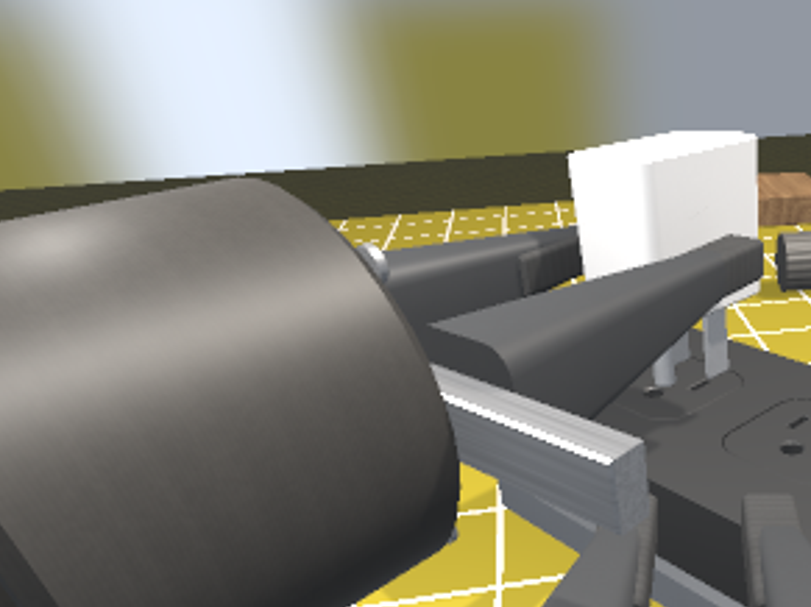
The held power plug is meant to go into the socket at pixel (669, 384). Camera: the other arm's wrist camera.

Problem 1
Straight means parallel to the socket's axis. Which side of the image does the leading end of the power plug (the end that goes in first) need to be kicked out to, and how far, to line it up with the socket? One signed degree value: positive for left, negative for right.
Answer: 2°
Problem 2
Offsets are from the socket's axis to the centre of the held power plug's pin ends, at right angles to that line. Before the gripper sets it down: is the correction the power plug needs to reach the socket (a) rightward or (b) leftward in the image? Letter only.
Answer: b
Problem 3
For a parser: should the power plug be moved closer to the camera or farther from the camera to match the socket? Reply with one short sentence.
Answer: It should be moved farther from the camera.
